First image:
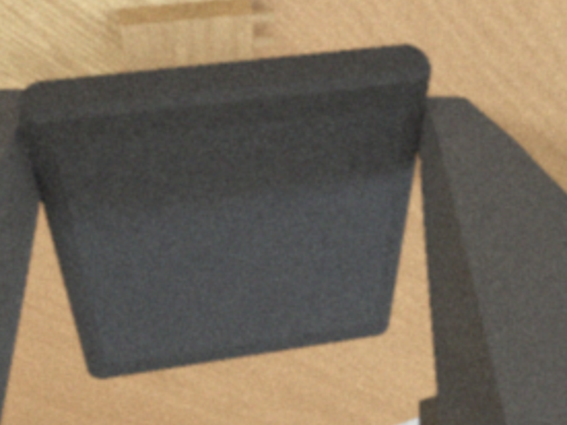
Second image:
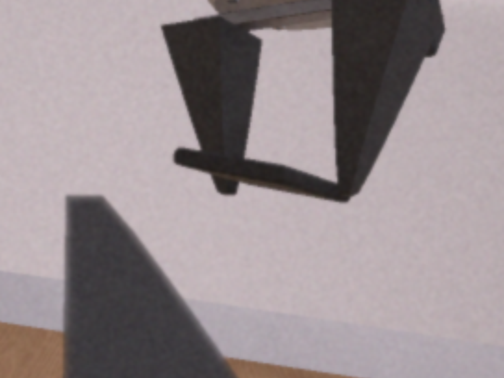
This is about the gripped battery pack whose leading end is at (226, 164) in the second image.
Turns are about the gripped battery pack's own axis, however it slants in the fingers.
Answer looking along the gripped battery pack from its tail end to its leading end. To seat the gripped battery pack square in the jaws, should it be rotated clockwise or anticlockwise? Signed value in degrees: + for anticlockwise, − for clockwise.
-10

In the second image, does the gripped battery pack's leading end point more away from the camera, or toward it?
Toward

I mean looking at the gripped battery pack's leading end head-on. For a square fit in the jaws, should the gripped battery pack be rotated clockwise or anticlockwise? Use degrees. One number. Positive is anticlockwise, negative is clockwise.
10

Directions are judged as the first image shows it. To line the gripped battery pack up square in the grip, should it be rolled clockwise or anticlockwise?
Clockwise

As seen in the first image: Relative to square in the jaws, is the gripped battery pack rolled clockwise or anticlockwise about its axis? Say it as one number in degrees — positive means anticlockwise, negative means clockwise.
10
